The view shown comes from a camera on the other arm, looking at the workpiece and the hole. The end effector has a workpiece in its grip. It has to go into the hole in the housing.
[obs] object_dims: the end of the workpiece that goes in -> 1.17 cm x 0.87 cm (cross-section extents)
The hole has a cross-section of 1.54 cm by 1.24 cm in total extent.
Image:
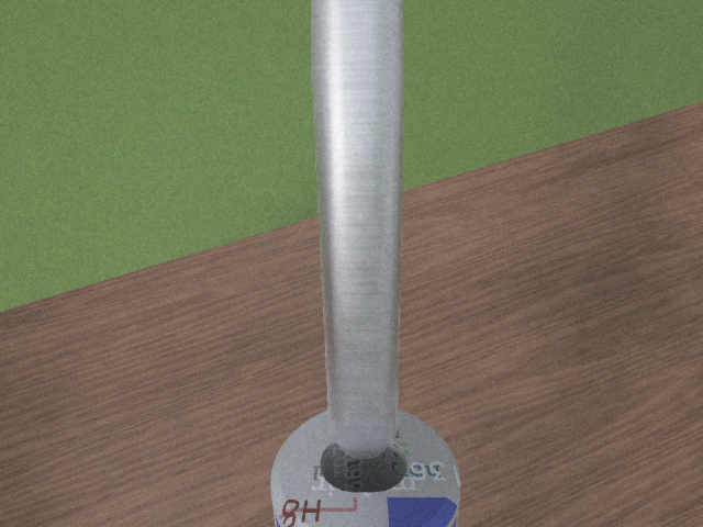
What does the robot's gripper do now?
It's lined up and straight, so slide it straight in.
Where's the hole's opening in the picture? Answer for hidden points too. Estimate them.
(363, 461)
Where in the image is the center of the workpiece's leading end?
(363, 446)
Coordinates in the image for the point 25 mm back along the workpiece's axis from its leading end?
(361, 315)
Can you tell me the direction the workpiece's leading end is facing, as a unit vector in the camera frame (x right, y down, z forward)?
[0.02, 0.95, 0.30]
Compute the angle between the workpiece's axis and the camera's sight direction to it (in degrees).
46°
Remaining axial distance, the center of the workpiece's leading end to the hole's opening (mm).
3 mm
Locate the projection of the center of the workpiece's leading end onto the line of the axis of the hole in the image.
(363, 446)
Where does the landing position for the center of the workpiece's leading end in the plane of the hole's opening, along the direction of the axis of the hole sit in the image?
(363, 461)
